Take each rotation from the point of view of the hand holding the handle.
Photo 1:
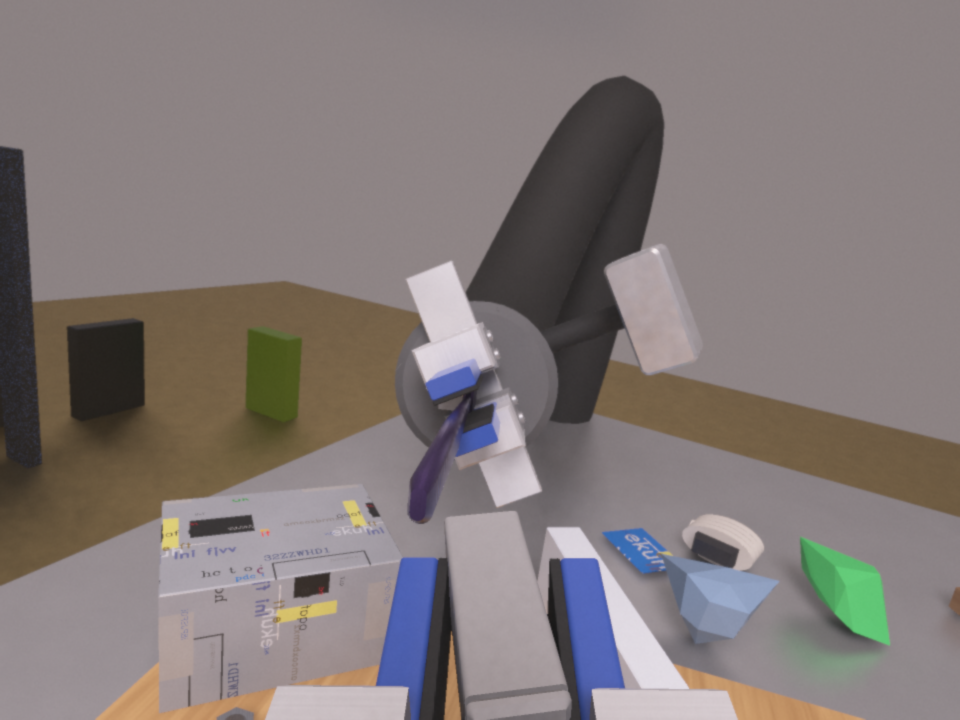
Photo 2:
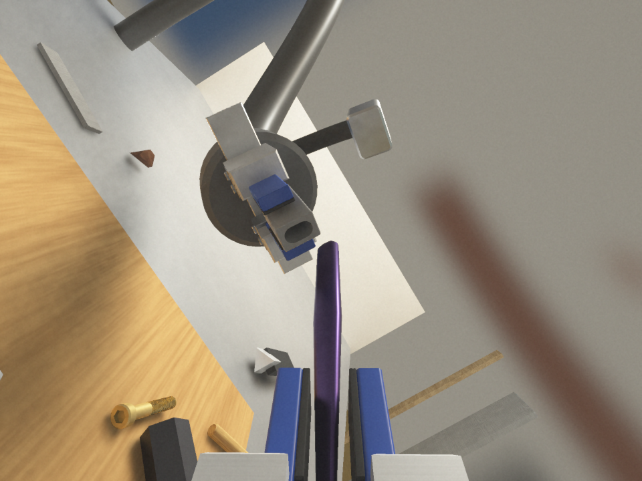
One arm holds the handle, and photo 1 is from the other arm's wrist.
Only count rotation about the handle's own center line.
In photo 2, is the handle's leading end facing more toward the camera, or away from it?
Away
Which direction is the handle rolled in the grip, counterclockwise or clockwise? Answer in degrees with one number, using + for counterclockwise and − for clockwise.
27
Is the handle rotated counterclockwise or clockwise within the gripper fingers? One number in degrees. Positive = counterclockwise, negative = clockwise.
27
